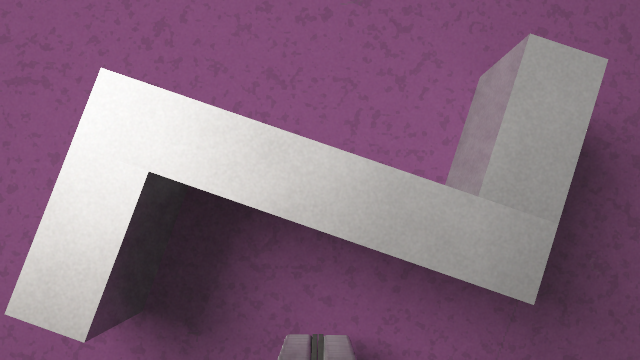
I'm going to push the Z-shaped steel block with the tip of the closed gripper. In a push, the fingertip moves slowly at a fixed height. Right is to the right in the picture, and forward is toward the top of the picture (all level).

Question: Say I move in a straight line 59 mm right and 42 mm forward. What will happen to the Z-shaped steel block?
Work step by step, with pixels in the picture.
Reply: The push goes from (317, 341) to (555, 168).
In the picture, it goes mostly right.
The center of mass is at (314, 188).
The push's line passes below the center of mass.
Pushing right, below the center of mass, turns it counterclockwise.
Answer: It slides, and turns counterclockwise by about 25° (seen from above).
